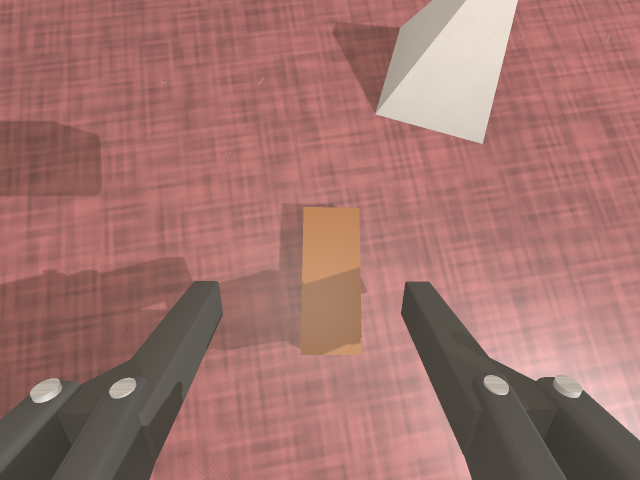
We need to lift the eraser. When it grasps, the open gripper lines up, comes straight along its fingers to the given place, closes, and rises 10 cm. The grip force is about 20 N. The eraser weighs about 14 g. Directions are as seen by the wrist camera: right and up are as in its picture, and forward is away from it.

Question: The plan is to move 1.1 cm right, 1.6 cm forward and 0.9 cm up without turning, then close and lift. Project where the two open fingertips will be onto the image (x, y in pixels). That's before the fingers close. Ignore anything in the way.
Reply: (260, 269) and (418, 269)

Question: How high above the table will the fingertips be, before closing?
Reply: 1.1 cm

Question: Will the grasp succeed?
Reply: Yes.

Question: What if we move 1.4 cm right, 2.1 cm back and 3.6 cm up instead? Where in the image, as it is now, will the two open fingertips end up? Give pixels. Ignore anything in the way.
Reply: (247, 188) and (473, 189)

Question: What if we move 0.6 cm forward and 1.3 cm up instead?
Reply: (225, 260) and (398, 261)

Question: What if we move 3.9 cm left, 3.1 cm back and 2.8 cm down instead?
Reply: (24, 433) and (282, 430)

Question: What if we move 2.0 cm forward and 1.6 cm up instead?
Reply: (236, 251) and (389, 252)

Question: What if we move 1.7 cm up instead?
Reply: (220, 250) and (402, 251)
